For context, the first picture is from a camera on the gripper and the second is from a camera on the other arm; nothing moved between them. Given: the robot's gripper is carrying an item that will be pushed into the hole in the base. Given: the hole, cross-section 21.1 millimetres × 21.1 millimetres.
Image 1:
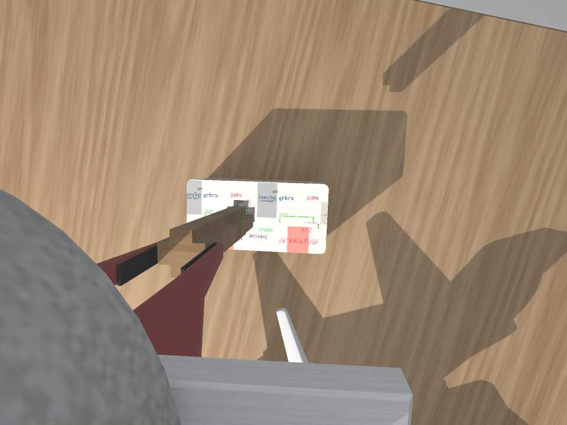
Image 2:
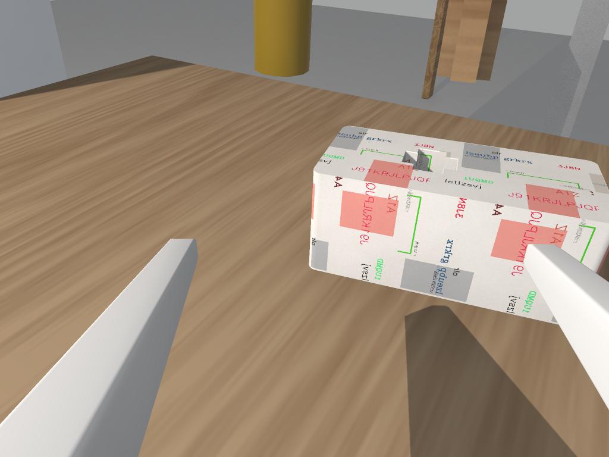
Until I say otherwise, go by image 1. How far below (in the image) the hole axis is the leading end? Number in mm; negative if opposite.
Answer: -0.6
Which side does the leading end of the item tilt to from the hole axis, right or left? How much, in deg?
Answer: 1 degree right
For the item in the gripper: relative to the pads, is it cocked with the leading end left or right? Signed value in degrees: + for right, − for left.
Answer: 1
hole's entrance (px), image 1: (240, 214)
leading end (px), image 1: (239, 220)
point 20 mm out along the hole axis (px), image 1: (235, 217)
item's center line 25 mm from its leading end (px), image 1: (229, 225)
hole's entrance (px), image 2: (430, 160)
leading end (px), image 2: (463, 75)
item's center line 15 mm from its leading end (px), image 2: (471, 32)
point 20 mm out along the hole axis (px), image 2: (439, 112)
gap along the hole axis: 34.8 mm
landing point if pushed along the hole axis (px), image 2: (445, 161)
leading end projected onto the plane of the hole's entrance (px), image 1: (248, 213)
